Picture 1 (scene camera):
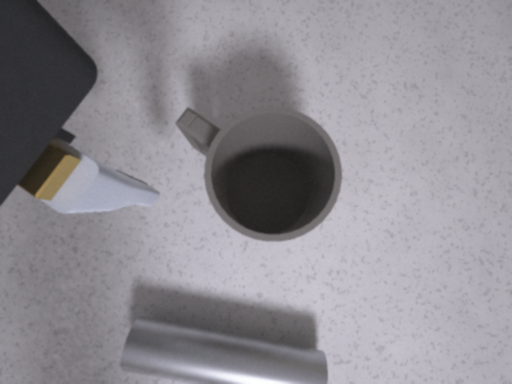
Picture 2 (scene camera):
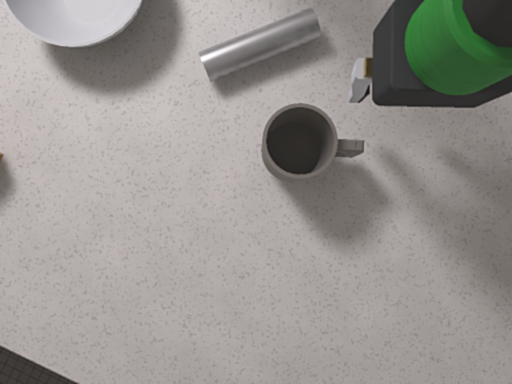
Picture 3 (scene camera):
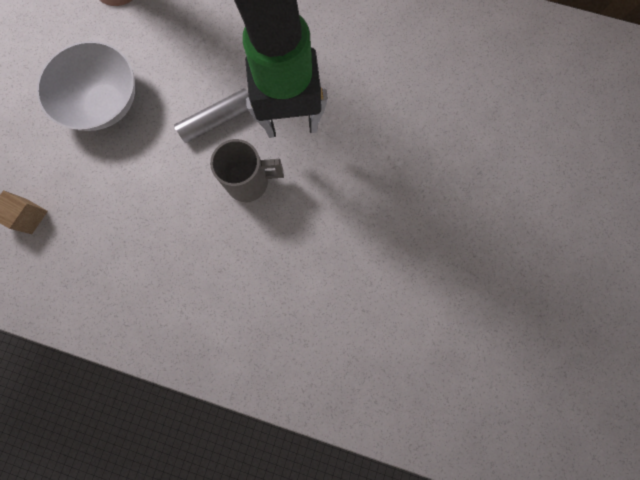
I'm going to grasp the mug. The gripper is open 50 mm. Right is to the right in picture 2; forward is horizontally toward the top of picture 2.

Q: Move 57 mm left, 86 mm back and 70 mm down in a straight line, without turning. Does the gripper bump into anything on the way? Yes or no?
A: Yes
